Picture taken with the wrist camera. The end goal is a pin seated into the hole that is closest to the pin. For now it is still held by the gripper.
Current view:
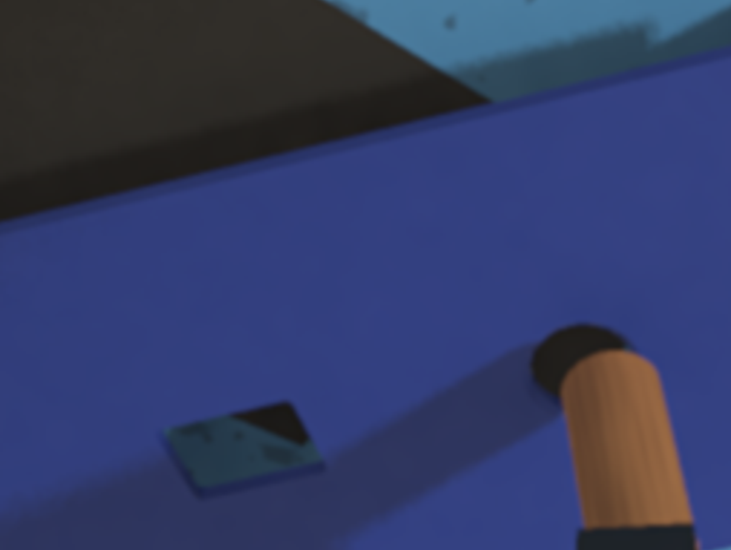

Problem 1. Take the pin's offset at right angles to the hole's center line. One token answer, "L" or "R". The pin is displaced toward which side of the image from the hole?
R
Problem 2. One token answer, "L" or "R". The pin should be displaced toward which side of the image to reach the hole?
L
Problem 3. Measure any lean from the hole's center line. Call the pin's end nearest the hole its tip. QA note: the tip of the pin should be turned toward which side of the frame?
Right
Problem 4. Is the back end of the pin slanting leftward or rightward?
It slants rightward.
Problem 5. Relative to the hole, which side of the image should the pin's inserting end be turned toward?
Right
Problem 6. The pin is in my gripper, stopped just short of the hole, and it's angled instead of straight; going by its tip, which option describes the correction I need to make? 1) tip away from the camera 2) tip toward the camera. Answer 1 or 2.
1
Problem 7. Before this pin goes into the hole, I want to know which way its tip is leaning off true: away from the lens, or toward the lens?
Toward the lens
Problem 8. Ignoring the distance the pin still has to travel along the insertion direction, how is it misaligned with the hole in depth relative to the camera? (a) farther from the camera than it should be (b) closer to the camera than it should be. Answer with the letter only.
b
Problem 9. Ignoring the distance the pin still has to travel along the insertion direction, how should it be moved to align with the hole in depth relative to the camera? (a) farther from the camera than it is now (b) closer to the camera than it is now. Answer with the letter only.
a
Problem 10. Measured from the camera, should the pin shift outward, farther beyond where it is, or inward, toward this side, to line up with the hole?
Outward
